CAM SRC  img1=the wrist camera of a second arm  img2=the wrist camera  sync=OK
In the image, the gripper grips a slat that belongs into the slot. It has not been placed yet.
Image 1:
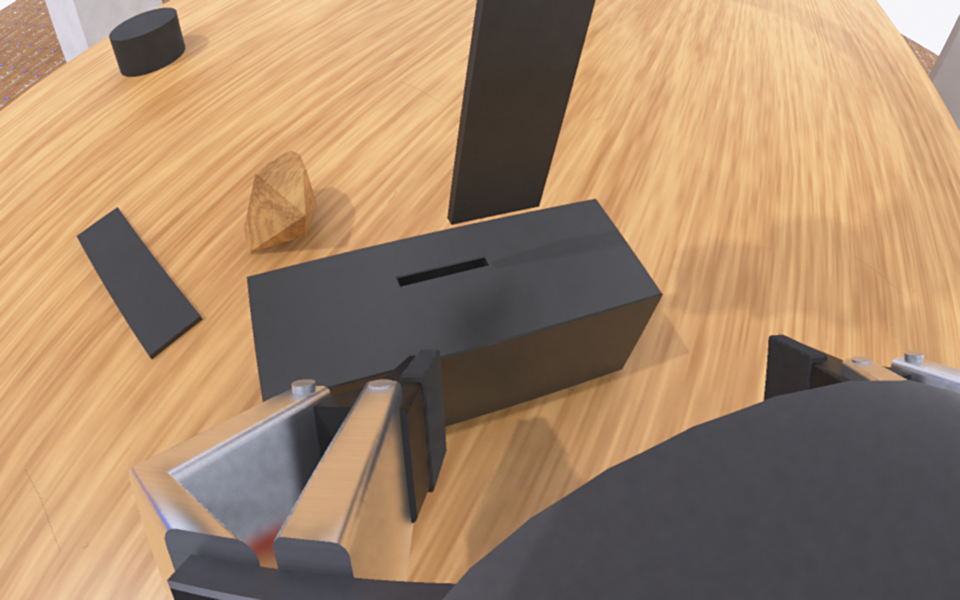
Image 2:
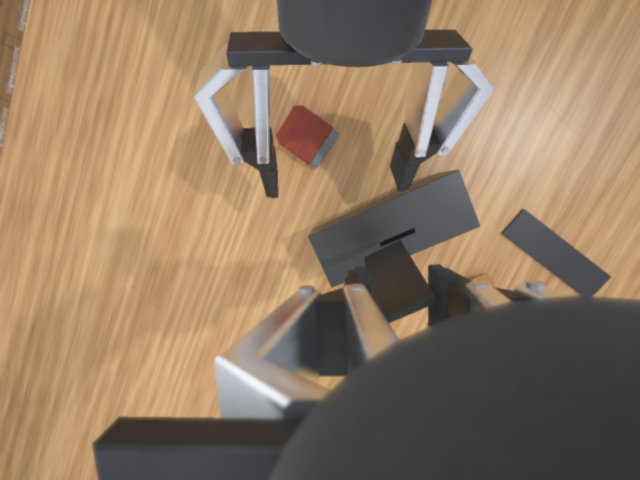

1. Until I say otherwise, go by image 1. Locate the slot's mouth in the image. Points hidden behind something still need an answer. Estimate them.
[443, 270]
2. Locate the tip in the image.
[494, 212]
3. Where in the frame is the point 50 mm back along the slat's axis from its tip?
[530, 41]
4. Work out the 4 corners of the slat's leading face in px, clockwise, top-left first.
[446, 218], [534, 200], [539, 207], [451, 225]
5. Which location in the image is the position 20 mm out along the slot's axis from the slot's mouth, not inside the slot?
[444, 221]
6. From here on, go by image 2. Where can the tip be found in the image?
[383, 250]
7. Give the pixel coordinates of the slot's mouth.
[397, 237]
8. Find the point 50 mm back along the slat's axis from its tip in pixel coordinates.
[390, 273]
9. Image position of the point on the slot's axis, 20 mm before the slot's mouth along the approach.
[403, 242]
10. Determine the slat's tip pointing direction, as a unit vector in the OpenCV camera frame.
[0.13, -0.21, 0.97]
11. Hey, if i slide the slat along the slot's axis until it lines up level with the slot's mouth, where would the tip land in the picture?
[379, 245]
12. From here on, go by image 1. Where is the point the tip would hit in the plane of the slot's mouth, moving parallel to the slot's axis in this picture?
[488, 260]
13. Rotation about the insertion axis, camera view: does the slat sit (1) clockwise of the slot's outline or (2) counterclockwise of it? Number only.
2
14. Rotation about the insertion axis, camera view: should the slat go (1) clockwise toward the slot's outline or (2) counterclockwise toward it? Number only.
1
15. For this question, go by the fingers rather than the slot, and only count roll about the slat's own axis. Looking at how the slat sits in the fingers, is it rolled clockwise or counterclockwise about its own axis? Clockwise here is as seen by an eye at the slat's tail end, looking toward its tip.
Counterclockwise
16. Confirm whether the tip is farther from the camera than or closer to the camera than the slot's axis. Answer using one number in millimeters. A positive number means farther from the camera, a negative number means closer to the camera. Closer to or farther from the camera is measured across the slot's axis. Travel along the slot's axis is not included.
5.3
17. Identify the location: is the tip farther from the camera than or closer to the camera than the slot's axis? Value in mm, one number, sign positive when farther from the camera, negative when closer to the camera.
5.3
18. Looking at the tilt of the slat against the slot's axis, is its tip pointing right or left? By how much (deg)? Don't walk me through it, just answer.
Left, 4 degrees
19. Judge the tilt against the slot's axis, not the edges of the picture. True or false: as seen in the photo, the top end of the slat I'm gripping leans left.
False
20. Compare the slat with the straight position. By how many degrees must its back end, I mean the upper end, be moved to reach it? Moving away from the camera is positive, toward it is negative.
-2°
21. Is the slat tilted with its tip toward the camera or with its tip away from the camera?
It's tilted 2° with its tip toward the camera.
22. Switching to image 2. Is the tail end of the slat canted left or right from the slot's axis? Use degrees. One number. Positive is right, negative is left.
-4
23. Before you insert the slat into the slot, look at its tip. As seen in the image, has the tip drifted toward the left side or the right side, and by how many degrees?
The right side, 4 degrees
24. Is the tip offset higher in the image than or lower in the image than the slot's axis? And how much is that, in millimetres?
Lower, 5.7 mm
